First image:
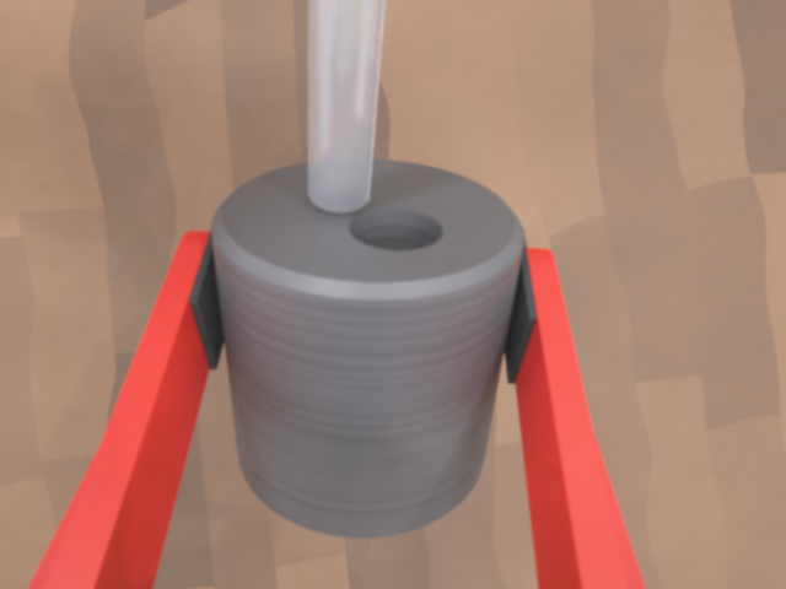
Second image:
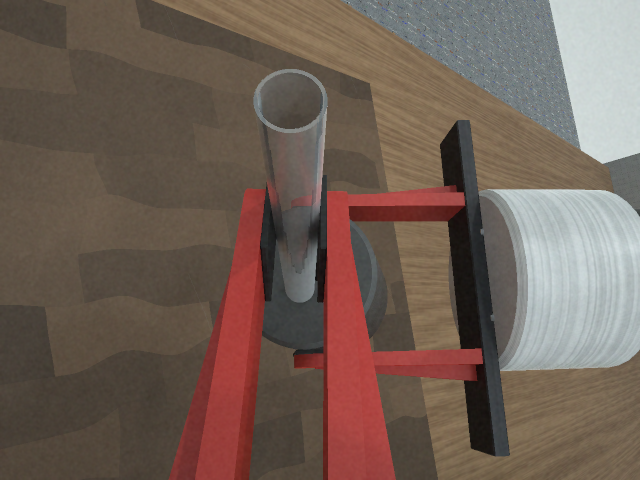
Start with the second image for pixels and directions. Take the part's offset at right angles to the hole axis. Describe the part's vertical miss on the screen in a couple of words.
Too far down
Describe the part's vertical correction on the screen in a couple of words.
Move it up
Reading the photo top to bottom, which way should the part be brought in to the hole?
Toward the top
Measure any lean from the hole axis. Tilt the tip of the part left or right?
Right
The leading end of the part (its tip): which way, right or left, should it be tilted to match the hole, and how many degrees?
Right, 12.8°
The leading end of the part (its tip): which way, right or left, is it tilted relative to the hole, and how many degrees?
Left, 12.8°
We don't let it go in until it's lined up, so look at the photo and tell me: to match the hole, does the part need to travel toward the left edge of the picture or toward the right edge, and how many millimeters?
Toward the right edge, 8 mm
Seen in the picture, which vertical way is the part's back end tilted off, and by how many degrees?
Up, 3.3°
